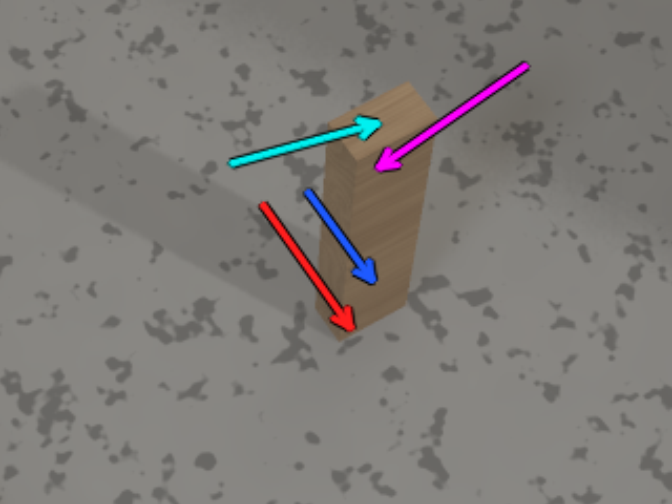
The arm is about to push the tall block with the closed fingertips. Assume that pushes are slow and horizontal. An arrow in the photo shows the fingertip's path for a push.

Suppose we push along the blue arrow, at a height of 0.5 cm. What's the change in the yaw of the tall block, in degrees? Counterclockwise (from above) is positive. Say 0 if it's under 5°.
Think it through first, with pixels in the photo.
The push goes from [308, 192] to [372, 280].
In the photo, it goes mostly down.
The center of mass is at [370, 222]. Projected to the push's height, it's at [361, 297].
The push's line passes right of the center of mass.
Pushing down, right of the center of mass, turns it clockwise.
Answer: -39
